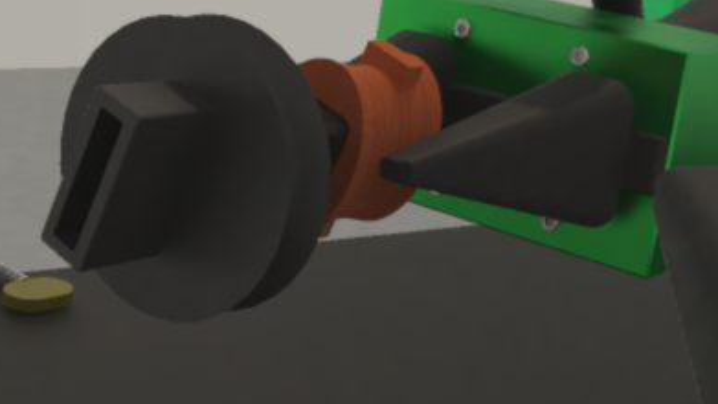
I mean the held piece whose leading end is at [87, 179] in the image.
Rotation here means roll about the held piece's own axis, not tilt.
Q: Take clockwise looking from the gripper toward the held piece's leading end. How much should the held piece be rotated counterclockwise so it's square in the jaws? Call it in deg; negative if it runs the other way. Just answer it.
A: -17
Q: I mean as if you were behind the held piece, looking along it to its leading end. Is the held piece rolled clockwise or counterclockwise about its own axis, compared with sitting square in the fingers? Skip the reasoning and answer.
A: counterclockwise
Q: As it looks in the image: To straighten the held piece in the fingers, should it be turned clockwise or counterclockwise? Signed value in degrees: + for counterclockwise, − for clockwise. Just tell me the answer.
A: 17
